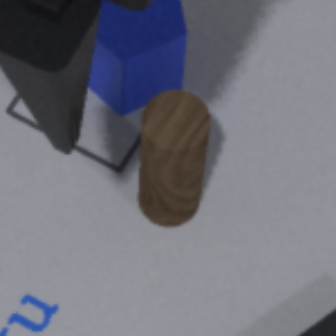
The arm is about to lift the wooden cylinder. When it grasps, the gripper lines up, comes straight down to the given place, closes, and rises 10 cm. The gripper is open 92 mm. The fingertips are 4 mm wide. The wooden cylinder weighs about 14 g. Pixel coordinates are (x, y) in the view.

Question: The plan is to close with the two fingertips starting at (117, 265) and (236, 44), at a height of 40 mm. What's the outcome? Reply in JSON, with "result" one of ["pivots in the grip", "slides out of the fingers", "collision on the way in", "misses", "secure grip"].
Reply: {"result": "secure grip"}
